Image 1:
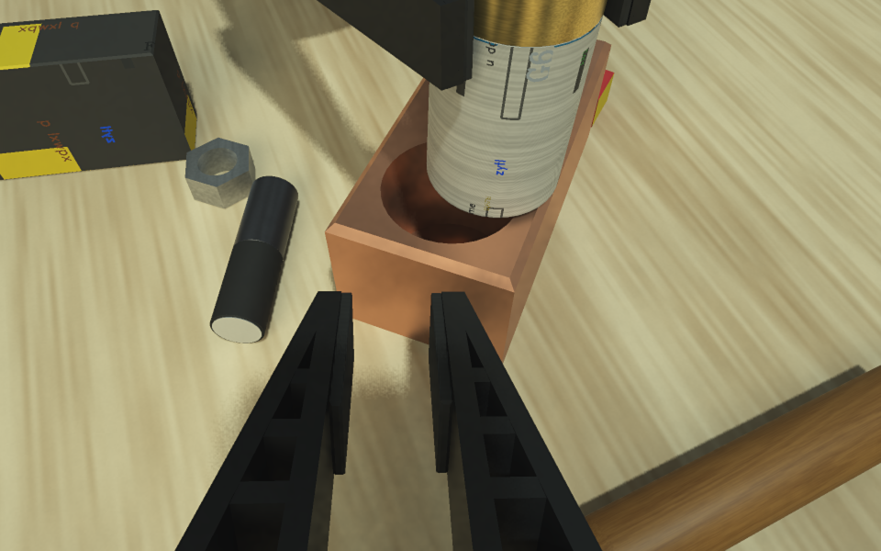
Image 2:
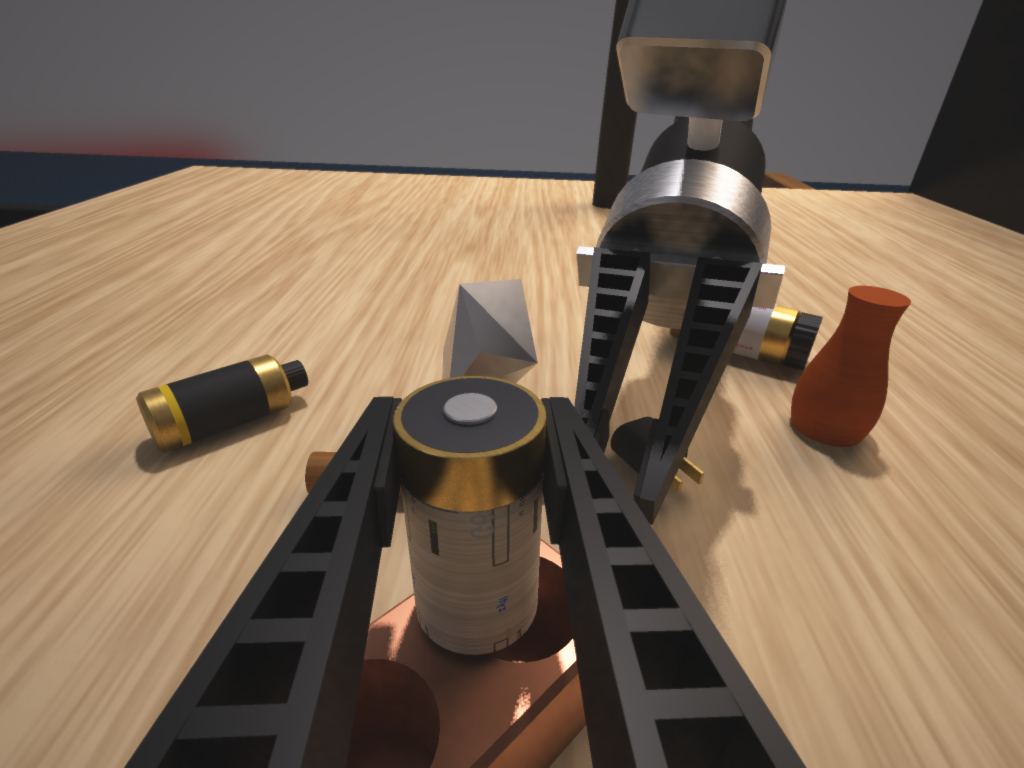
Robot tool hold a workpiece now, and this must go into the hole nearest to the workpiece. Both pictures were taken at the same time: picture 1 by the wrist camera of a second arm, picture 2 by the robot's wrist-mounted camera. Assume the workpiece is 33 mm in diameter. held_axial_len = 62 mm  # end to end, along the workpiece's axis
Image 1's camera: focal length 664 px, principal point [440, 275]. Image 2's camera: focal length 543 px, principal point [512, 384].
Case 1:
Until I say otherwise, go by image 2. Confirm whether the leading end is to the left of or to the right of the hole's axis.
Left
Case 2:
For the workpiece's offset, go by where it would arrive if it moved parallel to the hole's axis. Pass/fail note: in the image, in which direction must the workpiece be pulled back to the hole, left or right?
Right
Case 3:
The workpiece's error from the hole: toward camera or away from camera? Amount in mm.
Toward camera, 0.8 mm.
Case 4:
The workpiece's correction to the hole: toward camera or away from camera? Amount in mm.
Away from camera, 0.8 mm.
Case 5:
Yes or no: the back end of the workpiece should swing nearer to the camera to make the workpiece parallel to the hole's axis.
Yes
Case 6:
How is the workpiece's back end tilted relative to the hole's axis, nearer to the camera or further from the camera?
Further
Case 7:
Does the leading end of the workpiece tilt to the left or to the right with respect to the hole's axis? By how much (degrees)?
Right, 1 deg
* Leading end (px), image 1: [492, 167]
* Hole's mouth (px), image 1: [451, 188]
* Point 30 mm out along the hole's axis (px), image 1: [454, 89]
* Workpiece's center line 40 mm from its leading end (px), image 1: [514, 26]
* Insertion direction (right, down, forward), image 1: [-0.01, 0.59, 0.81]
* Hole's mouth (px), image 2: [519, 602]
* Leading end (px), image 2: [477, 599]
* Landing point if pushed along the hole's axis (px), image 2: [477, 603]
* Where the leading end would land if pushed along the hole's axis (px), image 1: [492, 172]
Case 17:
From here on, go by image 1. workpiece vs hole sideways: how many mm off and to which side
9.8 mm, right
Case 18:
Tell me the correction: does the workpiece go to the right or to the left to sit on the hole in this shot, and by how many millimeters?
To the left, 9.8 millimeters
